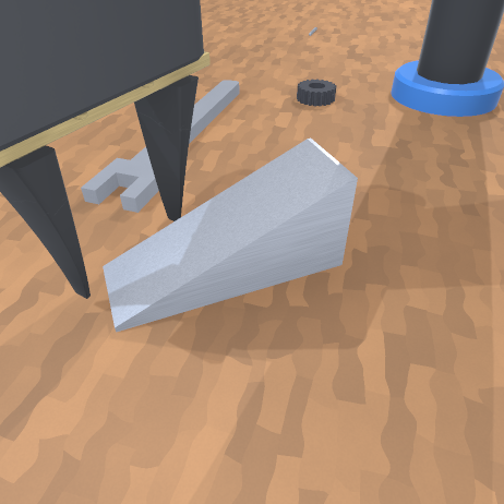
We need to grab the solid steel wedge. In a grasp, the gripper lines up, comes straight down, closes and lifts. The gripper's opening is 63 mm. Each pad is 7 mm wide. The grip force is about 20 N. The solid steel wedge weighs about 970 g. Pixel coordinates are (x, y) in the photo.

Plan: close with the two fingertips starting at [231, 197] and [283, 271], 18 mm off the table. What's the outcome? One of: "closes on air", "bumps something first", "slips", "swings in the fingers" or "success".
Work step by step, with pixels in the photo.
Way in: clear.
The fingers overlap it by 17 mm from their tips.
Width at the pads: 41 mm
Once gripped, the pads press on it head-on.
Weight: about 970 g
Center of mass: [253, 233], 1 mm horizontally from the middle of where it's gripped
The pads can hold that.
Answer: success
